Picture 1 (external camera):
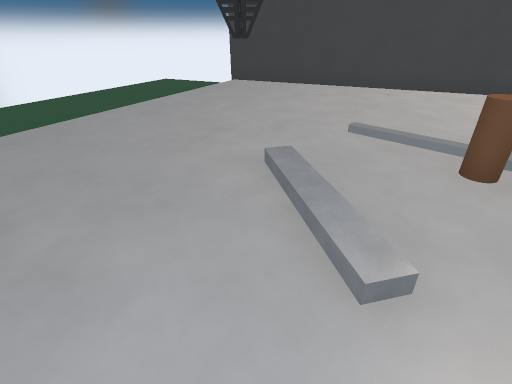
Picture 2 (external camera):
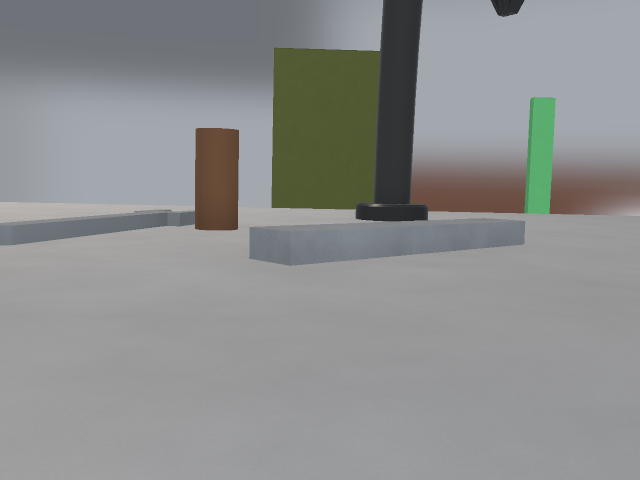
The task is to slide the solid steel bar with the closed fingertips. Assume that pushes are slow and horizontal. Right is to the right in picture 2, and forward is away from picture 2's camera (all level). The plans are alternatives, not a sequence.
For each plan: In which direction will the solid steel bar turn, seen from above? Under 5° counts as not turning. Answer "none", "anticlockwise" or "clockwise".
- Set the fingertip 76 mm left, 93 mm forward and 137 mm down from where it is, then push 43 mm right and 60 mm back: clockwise
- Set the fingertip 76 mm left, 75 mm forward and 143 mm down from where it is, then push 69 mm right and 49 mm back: clockwise
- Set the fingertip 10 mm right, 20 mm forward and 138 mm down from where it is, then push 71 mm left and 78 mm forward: anticlockwise
